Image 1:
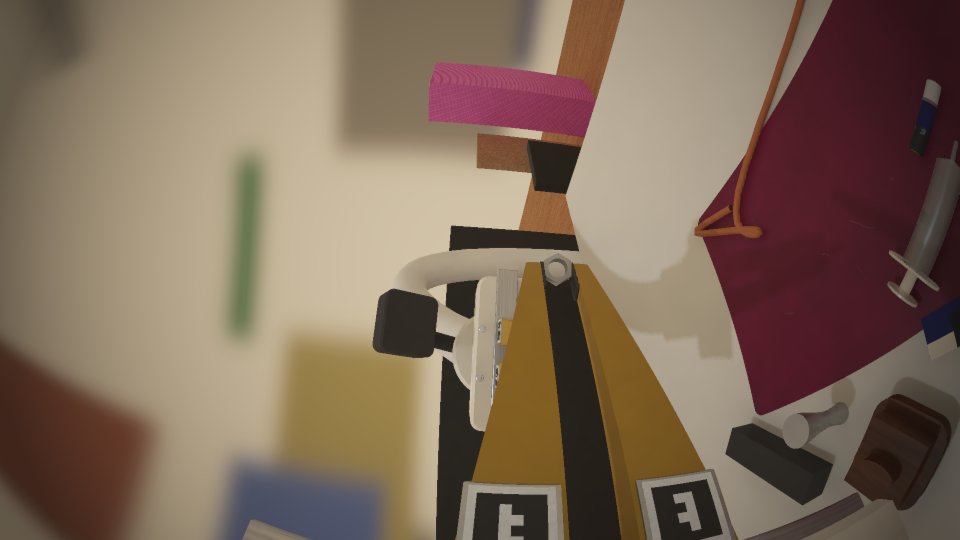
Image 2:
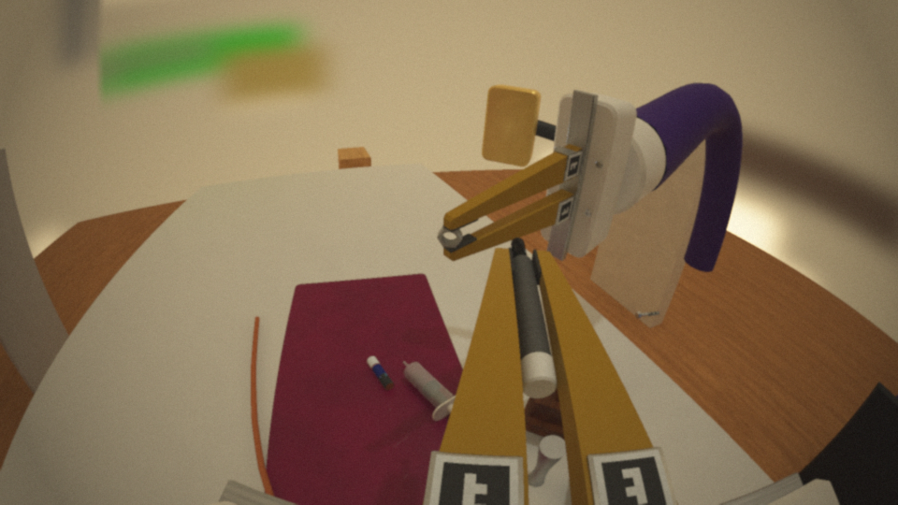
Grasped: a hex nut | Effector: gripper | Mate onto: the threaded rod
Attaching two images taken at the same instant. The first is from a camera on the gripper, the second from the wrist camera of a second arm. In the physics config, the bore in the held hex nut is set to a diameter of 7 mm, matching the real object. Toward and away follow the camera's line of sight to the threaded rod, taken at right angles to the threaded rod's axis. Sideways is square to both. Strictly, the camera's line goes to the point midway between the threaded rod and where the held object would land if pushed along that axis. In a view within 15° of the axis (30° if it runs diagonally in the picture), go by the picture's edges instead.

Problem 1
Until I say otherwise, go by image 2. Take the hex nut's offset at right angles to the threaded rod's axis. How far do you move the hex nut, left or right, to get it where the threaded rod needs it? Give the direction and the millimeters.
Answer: 29.7 mm right
